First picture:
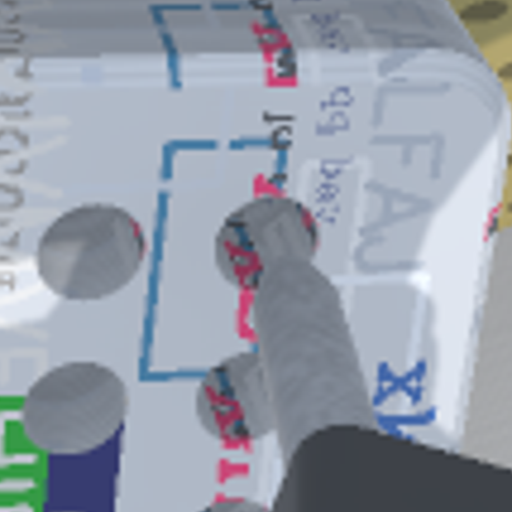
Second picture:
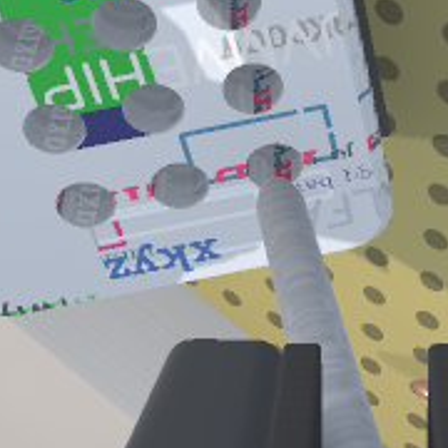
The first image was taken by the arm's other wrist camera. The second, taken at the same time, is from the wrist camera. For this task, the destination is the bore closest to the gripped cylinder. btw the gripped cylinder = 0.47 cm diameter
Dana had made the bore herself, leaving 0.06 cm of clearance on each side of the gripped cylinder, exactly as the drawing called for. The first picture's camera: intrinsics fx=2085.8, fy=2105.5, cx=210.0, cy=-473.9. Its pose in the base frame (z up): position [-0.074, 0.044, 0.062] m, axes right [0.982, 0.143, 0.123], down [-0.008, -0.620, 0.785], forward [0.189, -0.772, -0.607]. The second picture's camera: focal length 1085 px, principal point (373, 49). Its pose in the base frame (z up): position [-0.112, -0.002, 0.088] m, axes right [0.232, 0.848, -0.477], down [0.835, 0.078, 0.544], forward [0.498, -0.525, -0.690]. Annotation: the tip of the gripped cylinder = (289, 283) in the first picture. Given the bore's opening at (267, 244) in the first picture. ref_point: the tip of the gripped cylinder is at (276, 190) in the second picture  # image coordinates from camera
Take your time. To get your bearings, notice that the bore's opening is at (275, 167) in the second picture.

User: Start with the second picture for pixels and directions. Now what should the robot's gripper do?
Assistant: Swing the gripped cylinder's tail end 6 degrees to the left and 10 degrees away from the viewer, pivoting on its tip. Then push it straight in.
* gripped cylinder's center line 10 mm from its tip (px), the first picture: (315, 387)
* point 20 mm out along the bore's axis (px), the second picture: (281, 312)
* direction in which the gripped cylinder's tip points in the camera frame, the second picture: [-0.21, -0.36, 0.91]
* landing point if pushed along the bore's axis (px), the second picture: (275, 170)
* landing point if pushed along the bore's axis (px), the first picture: (273, 244)
